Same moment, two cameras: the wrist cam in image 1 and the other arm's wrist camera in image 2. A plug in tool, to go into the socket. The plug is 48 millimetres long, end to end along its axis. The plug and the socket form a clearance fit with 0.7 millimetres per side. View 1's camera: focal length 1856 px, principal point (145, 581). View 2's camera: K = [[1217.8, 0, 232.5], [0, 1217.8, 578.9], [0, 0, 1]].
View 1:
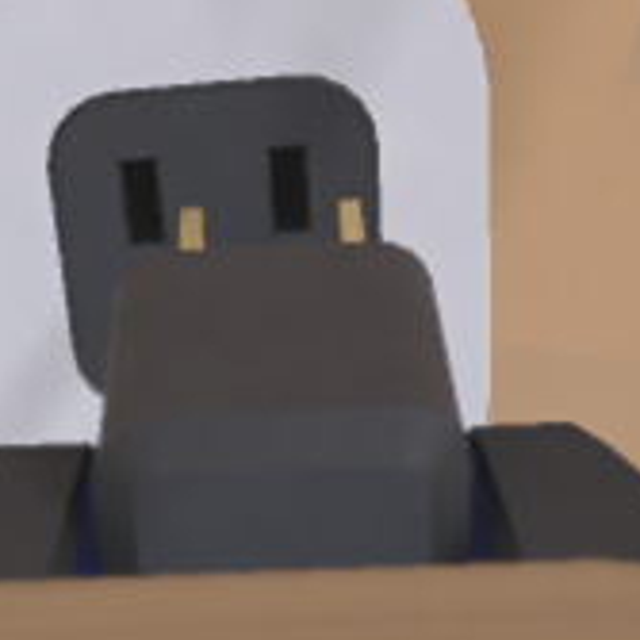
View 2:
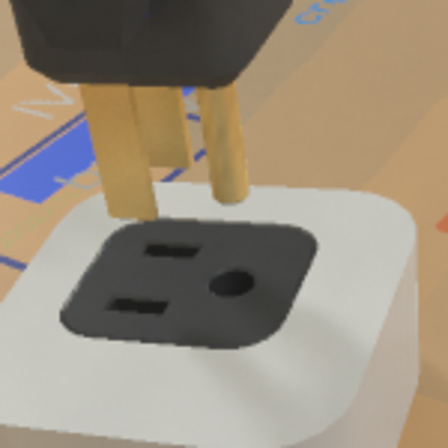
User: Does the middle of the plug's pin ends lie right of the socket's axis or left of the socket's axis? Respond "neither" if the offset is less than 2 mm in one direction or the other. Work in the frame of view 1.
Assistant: Right
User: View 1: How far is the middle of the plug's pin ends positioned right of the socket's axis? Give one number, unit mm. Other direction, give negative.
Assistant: +4.5
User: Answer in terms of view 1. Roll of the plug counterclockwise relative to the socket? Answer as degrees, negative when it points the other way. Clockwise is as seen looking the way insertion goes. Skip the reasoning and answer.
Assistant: -2
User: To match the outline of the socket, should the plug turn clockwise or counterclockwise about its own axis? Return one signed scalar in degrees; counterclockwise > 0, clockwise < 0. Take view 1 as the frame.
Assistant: +2
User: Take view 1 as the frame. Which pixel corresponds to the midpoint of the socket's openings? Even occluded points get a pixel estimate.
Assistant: (219, 253)
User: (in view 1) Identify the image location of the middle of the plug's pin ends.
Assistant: (273, 296)
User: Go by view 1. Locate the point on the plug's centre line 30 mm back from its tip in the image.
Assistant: (280, 481)
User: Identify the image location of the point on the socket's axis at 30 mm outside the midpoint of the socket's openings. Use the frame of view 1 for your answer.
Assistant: (216, 419)
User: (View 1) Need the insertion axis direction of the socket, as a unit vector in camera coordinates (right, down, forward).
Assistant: [0.04, -0.56, 0.83]
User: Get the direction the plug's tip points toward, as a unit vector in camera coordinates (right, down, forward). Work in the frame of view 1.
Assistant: [0.04, -0.56, 0.83]
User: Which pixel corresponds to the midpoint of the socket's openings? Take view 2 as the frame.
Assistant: (190, 278)
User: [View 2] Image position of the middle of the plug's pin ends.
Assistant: (189, 194)
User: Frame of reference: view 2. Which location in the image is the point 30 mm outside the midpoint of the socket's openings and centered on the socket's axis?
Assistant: (148, 55)
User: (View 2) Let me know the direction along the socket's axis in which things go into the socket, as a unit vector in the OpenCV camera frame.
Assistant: [0.13, 0.67, 0.73]
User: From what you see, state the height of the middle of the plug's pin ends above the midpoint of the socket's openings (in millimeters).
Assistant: 9.7 mm
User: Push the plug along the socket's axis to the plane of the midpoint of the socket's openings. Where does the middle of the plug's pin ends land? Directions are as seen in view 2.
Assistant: (200, 259)
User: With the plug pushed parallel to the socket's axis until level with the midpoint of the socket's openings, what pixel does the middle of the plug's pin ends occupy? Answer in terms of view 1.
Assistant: (271, 248)
